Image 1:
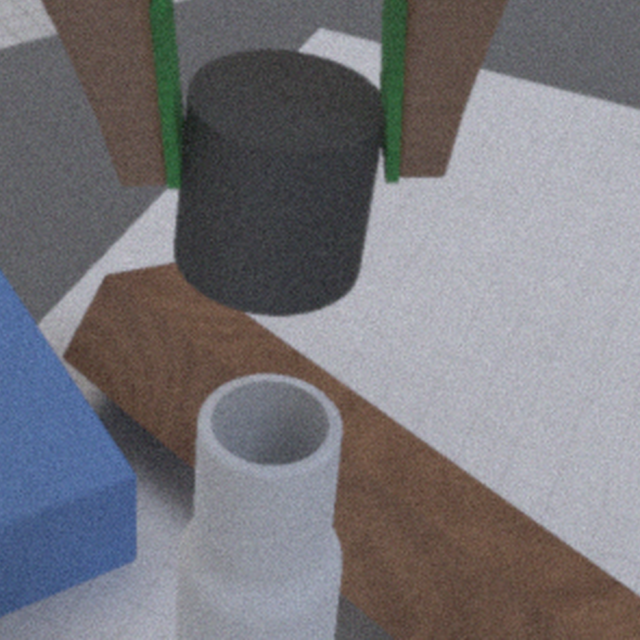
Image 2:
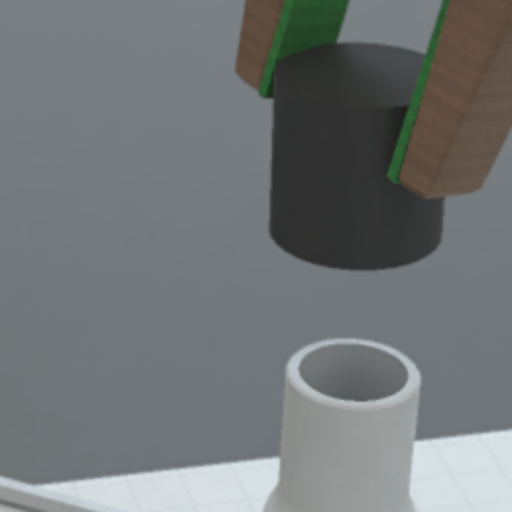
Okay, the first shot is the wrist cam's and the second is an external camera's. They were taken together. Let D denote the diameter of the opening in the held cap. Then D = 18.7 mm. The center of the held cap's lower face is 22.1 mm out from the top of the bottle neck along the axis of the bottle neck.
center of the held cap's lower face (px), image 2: (355, 233)
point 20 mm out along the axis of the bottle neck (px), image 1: (279, 290)
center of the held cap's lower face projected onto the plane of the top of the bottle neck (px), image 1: (257, 401)

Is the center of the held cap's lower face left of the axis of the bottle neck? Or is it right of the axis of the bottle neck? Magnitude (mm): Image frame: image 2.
left, 1 mm

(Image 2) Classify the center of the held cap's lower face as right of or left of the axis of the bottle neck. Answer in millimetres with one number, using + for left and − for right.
1

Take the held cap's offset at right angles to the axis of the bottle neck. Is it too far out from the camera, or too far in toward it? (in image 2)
Too far in toward the camera, 4 mm.

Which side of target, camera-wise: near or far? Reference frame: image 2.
Near.
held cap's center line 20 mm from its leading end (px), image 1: (286, 109)
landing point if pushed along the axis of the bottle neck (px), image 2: (342, 385)
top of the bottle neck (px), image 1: (270, 421)

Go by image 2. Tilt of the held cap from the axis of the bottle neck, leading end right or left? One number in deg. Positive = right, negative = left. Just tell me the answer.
2

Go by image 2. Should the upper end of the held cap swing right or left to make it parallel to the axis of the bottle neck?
right
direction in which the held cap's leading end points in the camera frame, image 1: [-0.12, 0.87, 0.48]

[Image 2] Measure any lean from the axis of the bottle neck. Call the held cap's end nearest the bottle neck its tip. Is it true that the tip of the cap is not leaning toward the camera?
No

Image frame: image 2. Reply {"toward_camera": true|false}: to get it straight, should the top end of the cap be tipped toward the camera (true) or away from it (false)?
{"toward_camera": true}
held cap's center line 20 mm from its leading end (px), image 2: (362, 84)
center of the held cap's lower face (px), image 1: (267, 256)
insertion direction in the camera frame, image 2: [-0.07, 0.92, 0.40]
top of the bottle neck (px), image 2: (353, 371)

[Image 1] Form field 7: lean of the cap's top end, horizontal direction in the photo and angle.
Right, 3°

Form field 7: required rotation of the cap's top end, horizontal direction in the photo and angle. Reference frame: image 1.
Left, 3°
